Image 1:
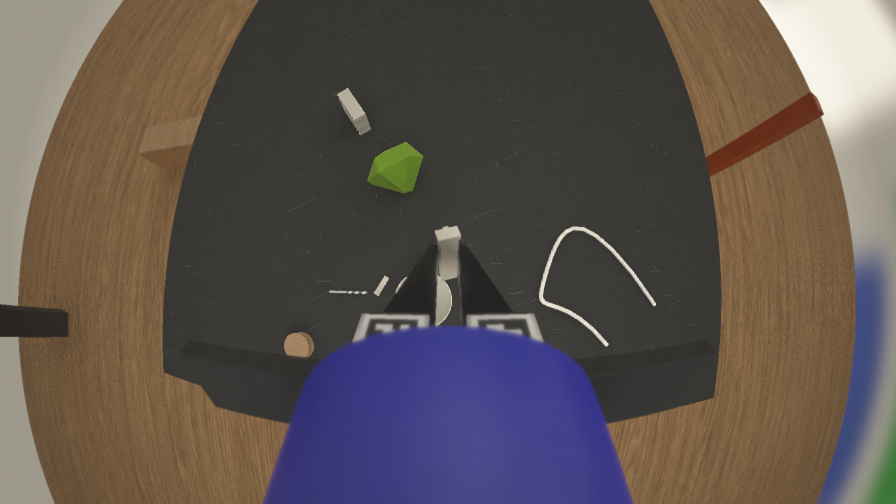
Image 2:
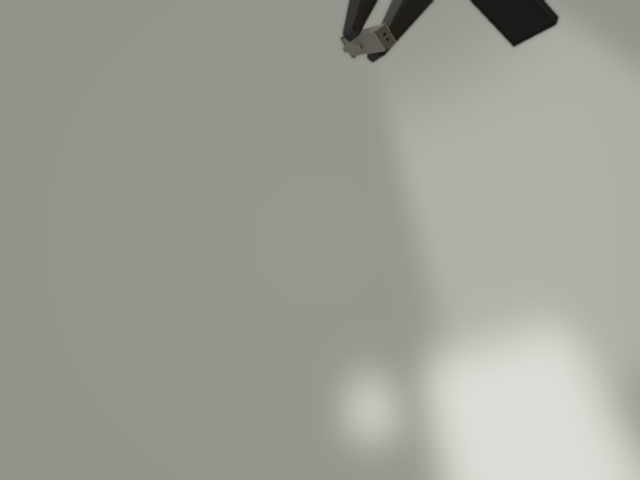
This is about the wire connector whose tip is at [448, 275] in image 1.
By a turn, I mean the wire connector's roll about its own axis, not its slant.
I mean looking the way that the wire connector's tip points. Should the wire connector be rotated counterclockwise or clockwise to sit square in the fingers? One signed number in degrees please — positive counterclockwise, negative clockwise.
-16.5

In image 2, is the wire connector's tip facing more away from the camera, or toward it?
Toward

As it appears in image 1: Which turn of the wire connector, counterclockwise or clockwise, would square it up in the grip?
Clockwise

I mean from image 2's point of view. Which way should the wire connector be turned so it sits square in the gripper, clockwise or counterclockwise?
Counterclockwise

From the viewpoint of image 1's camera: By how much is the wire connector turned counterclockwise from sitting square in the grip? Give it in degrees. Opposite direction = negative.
16.5
